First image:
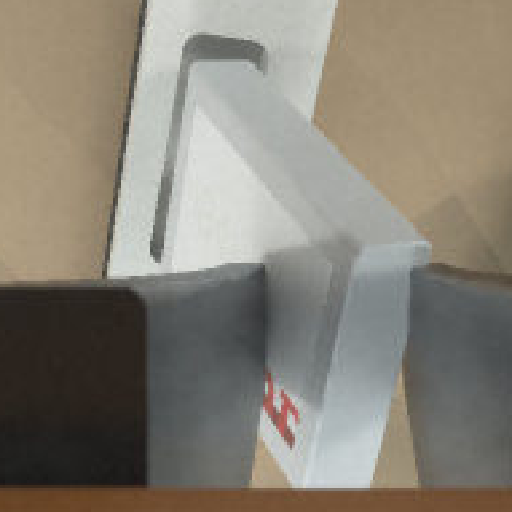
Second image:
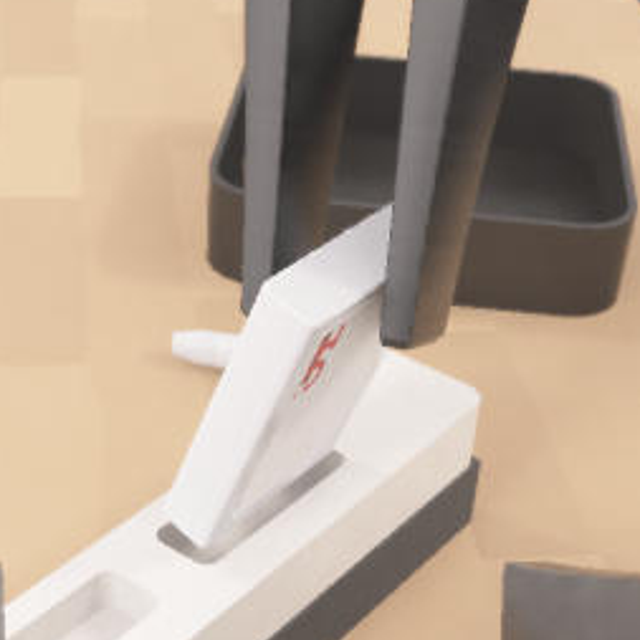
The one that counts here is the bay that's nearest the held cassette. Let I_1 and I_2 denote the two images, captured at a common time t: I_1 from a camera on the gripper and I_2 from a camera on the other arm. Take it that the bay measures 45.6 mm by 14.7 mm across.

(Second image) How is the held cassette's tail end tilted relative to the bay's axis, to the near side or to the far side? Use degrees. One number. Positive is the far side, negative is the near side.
-12
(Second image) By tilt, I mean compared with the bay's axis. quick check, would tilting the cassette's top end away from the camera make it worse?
no
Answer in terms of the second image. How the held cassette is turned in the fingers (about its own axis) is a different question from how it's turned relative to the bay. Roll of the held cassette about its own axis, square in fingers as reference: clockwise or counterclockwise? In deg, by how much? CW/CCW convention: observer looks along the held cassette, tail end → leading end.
clockwise, 12 deg
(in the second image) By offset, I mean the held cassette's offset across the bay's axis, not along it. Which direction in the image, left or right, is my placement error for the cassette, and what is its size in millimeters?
Left, 0.9 mm
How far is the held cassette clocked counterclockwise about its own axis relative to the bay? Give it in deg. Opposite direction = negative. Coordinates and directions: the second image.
+1
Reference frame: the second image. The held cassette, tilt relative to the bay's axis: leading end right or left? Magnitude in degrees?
left, 16 deg
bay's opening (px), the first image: (207, 157)
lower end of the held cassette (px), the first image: (204, 172)
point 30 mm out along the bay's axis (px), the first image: (212, 244)
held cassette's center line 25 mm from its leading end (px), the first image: (261, 246)
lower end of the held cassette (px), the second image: (250, 479)
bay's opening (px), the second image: (254, 495)
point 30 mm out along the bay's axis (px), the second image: (260, 369)
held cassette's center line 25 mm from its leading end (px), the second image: (292, 396)
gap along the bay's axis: 4.4 mm
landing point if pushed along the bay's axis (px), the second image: (249, 496)
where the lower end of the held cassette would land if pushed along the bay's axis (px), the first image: (203, 161)
